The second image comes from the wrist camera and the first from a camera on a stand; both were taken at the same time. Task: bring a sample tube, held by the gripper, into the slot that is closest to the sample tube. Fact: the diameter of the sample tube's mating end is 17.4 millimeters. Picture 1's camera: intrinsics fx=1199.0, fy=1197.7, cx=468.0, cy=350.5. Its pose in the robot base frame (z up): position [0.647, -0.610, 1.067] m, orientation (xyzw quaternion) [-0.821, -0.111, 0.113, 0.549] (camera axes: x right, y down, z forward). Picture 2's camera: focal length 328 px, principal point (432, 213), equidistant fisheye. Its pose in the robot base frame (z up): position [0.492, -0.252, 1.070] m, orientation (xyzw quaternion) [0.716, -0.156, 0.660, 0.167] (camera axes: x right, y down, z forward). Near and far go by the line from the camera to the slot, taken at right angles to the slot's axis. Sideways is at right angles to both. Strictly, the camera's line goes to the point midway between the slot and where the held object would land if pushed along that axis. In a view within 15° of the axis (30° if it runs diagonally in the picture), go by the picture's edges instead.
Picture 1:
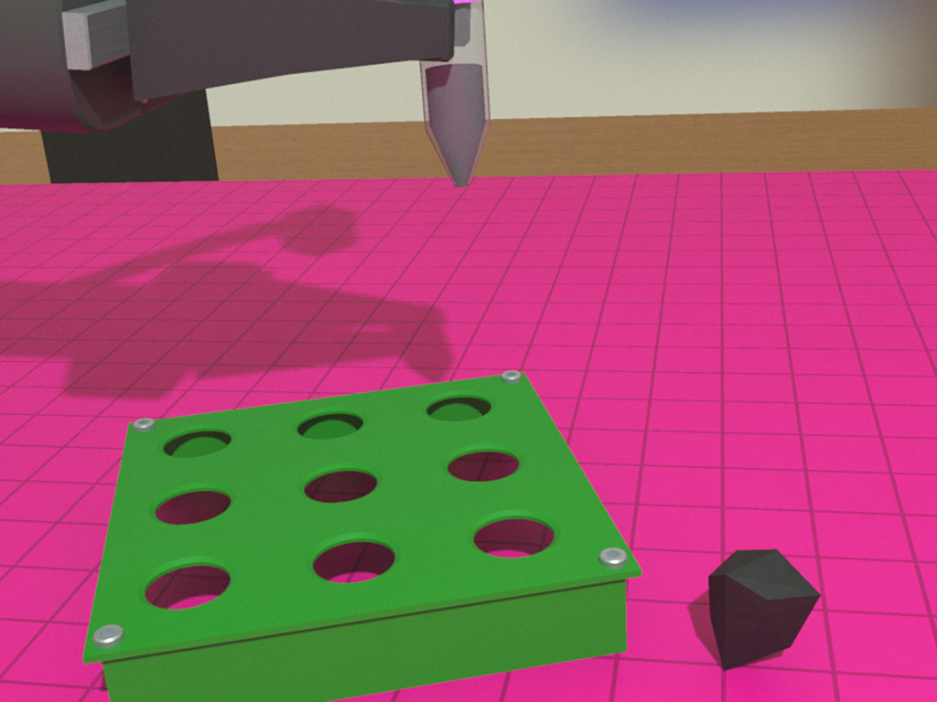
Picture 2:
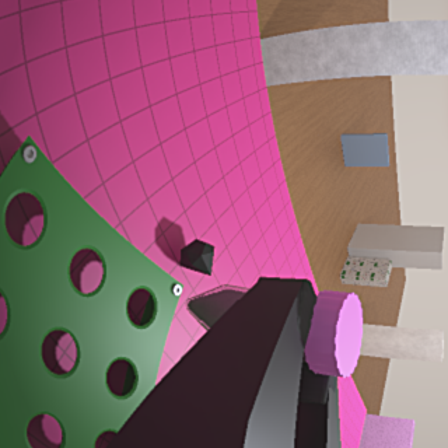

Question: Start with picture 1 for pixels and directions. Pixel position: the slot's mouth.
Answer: (483, 462)
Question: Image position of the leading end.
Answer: (461, 185)
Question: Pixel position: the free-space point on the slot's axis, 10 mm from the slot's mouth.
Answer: (481, 431)
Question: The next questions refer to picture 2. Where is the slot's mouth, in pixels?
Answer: (87, 271)
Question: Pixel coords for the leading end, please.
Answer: (190, 304)
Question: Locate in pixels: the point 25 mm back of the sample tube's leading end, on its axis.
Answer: (249, 318)
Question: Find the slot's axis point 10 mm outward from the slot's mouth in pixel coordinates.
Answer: (95, 274)
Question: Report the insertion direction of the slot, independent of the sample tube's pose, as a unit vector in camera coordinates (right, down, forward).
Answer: [-1.00, -0.03, 0.07]
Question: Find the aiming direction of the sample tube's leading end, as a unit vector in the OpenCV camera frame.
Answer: [-1.00, -0.03, 0.08]
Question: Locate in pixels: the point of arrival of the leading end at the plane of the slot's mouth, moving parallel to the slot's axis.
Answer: (84, 270)
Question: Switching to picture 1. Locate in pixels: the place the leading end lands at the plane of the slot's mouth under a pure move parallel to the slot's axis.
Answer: (480, 459)
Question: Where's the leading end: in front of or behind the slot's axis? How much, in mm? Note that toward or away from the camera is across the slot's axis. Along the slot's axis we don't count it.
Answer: Behind, 1.5 mm
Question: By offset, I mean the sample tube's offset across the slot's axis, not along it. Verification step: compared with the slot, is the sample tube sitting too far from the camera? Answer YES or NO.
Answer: YES
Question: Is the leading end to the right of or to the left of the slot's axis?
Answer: Left
